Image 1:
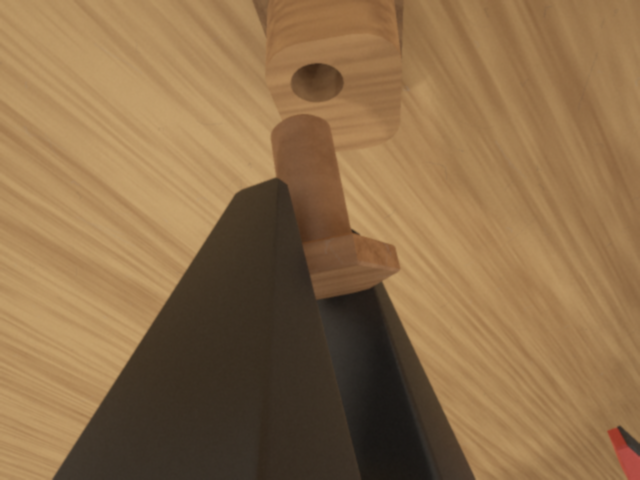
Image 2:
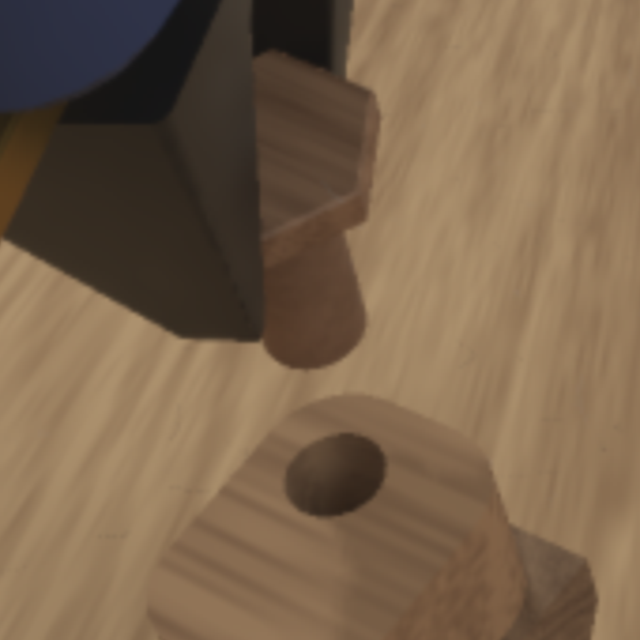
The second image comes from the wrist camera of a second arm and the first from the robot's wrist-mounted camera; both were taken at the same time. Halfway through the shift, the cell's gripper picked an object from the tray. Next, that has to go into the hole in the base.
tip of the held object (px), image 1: [300, 130]
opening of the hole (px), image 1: [317, 84]
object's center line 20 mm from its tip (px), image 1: [313, 208]
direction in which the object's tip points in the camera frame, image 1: [-0.16, -0.93, 0.32]
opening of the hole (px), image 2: [335, 474]
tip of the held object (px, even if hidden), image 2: [315, 329]
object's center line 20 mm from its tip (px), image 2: [285, 236]
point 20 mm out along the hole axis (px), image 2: [296, 380]
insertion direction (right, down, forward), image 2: [0.34, 0.57, 0.75]
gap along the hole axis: 20.3 mm
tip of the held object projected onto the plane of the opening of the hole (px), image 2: [352, 426]
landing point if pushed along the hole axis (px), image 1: [299, 63]
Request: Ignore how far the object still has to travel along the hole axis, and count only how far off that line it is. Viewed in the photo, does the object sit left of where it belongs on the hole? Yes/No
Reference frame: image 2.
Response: No
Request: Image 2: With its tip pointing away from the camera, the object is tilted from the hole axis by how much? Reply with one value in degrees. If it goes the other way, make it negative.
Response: 8
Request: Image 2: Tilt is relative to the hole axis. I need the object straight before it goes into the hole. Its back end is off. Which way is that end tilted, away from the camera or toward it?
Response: Toward the camera.
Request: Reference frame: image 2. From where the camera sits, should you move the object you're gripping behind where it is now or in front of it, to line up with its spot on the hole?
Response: In front
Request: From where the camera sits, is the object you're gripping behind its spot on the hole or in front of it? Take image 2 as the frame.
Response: Behind
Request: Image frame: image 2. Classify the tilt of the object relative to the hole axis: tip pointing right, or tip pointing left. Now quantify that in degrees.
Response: left, 2 degrees
